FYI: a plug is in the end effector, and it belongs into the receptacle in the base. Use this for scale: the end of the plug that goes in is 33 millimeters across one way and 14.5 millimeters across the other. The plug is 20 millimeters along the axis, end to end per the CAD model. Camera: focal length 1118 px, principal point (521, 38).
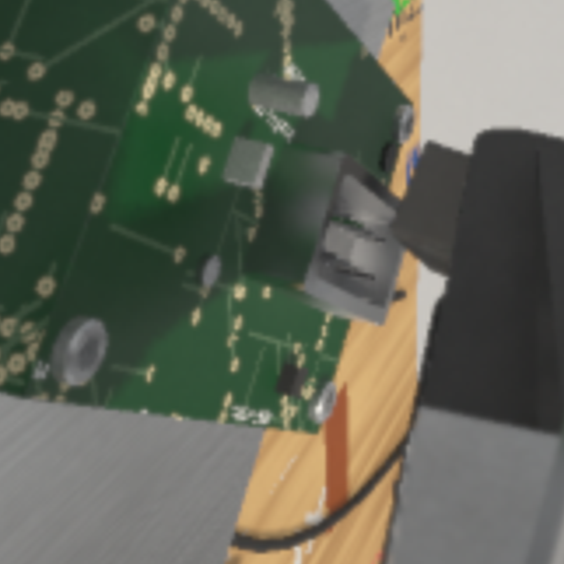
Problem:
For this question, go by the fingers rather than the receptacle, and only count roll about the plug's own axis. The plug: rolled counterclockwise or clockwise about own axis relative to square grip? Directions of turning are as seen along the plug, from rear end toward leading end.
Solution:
Clockwise

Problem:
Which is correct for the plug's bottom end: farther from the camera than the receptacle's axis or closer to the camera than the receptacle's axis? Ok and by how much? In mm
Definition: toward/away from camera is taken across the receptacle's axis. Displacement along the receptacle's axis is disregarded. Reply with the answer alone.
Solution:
6.0 mm farther

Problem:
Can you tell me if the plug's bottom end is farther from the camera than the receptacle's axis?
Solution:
Yes

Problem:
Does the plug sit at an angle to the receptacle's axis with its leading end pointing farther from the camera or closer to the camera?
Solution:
Closer

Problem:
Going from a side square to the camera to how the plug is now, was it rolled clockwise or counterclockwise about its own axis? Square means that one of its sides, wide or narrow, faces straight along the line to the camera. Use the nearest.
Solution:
Clockwise

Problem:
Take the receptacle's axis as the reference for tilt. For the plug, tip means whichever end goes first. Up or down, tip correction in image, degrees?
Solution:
Down 7.2°

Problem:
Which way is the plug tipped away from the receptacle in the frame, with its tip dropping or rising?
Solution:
rising

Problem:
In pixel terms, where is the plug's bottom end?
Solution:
(427, 209)

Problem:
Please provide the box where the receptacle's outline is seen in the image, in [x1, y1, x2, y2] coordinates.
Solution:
[313, 171, 408, 311]

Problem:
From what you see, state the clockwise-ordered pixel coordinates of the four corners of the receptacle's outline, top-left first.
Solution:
(345, 171), (408, 223), (384, 311), (313, 276)

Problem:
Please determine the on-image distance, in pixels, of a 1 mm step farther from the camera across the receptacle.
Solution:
2.3

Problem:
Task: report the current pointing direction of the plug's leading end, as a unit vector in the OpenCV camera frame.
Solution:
[-0.93, -0.30, 0.22]

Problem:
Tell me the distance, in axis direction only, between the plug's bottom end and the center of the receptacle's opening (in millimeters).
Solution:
6.3
